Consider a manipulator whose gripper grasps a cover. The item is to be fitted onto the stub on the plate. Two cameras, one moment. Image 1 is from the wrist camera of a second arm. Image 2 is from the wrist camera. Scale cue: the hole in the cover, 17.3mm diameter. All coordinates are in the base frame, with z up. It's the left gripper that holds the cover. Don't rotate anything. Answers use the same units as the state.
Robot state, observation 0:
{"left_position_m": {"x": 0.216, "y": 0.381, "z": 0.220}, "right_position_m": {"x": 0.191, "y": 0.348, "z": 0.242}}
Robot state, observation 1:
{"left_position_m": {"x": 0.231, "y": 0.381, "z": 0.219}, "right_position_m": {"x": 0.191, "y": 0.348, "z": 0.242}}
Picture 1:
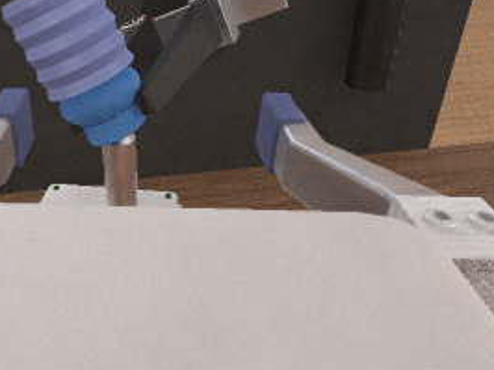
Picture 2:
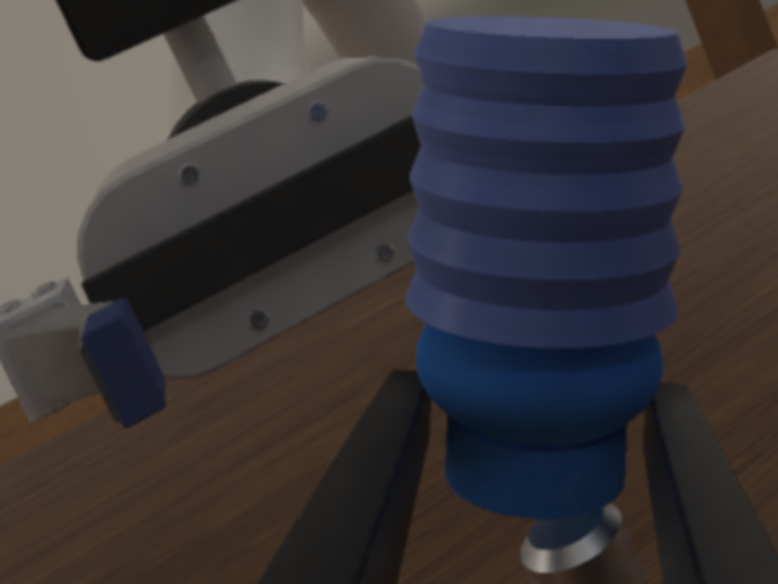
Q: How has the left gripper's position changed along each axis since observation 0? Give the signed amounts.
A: {"x": 0.015, "y": 0.000, "z": -0.001}
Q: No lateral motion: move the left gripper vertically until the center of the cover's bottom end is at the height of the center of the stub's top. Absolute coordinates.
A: {"x": 0.231, "y": 0.381, "z": 0.213}
